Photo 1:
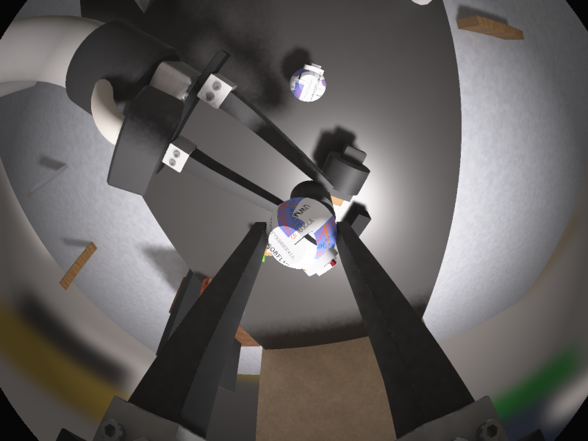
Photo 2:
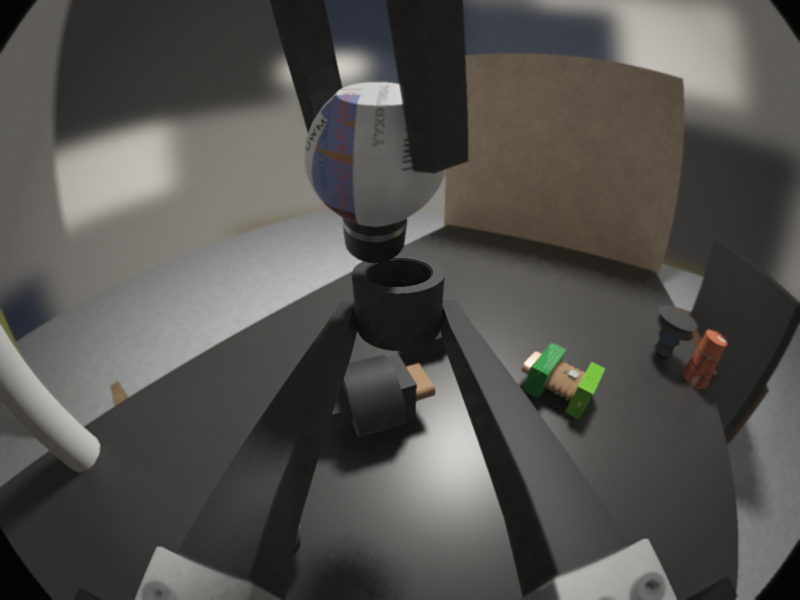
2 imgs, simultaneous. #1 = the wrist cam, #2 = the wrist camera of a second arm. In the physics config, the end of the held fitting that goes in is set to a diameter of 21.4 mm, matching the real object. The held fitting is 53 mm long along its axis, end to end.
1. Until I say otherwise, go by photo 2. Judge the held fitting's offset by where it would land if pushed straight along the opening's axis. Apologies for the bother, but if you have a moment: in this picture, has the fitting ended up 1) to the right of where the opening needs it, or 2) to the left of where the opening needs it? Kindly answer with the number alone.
2

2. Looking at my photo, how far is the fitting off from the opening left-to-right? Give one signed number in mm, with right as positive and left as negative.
-8.2 mm

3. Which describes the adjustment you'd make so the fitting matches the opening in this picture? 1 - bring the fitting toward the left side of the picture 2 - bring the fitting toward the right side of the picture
2

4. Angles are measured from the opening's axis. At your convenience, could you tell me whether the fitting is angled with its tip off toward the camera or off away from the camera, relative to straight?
Away

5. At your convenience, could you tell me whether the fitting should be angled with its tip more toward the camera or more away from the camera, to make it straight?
Toward

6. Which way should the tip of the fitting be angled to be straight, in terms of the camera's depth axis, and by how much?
Toward the camera, 27.9°

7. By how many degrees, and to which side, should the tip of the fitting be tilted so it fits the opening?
2.9° to the right

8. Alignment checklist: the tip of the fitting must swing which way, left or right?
right
